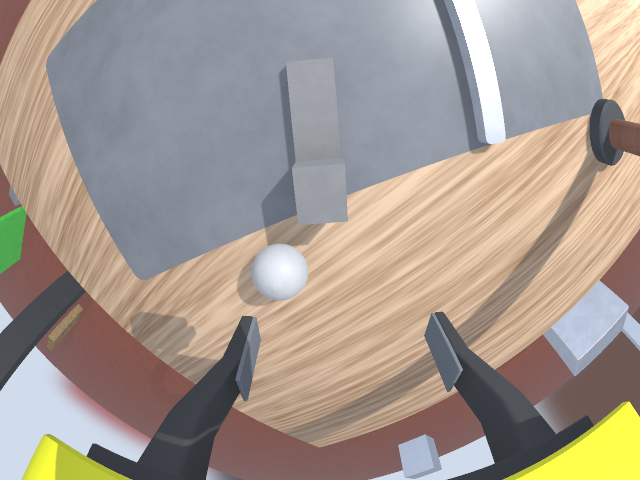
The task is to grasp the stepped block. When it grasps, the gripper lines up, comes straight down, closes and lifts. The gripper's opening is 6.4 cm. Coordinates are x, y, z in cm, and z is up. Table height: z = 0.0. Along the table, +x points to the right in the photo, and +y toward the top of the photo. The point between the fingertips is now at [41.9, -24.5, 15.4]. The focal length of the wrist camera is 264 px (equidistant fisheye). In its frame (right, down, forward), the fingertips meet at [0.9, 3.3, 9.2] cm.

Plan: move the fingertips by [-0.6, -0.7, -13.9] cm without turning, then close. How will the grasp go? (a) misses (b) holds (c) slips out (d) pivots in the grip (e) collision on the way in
c
